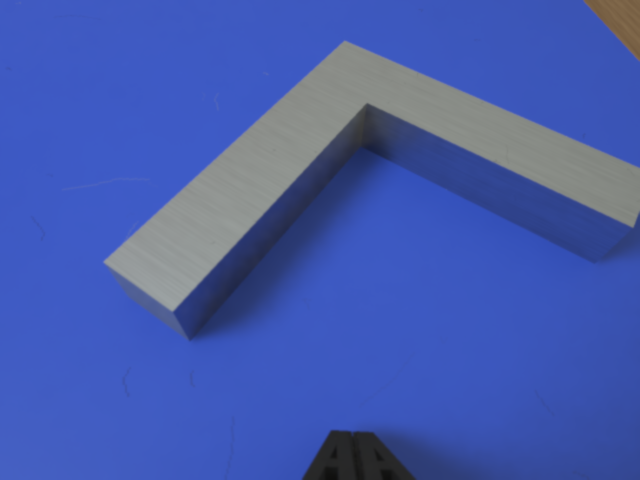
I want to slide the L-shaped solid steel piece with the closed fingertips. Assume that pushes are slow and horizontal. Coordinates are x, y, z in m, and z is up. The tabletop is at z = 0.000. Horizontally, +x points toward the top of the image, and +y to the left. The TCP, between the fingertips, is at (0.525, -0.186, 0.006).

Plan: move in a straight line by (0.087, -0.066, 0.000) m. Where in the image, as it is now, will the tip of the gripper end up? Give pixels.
(535, 170)

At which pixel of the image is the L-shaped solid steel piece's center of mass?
(372, 165)

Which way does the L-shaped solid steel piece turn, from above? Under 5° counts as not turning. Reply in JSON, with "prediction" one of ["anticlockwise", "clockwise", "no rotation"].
{"prediction": "anticlockwise"}

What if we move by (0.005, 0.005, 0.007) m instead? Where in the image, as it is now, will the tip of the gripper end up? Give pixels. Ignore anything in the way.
(332, 416)

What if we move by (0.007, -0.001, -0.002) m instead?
(355, 415)
